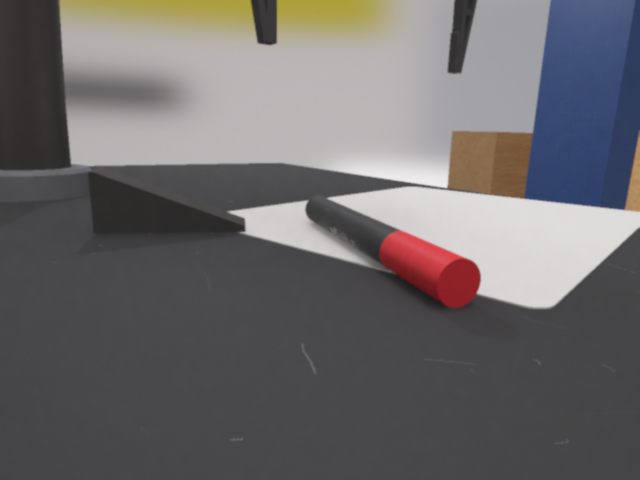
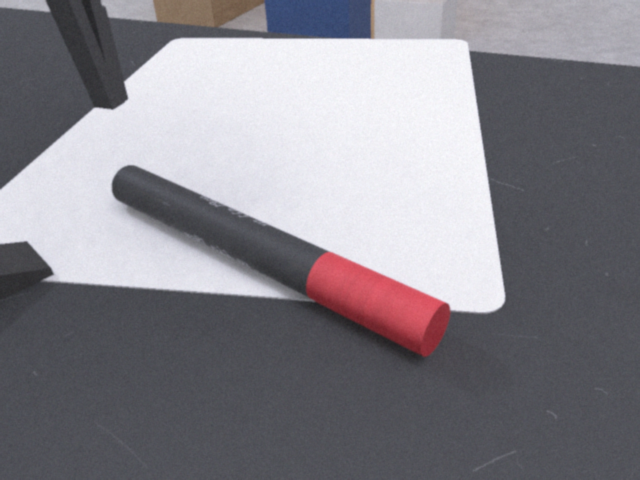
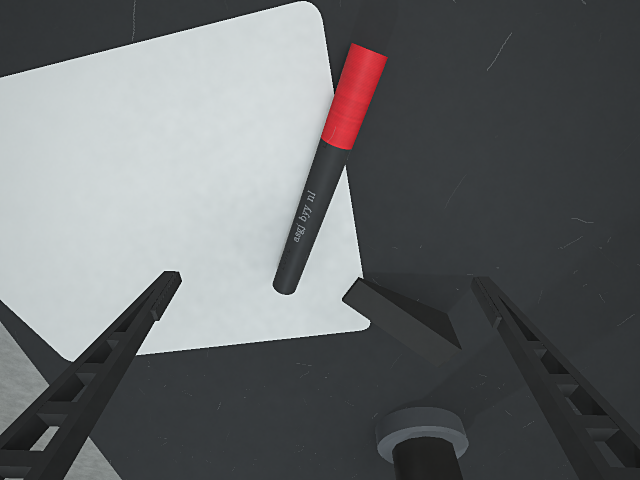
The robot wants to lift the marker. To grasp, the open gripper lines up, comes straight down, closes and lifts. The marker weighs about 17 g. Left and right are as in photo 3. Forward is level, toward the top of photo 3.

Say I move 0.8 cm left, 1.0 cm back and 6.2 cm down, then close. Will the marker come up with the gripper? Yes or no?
No
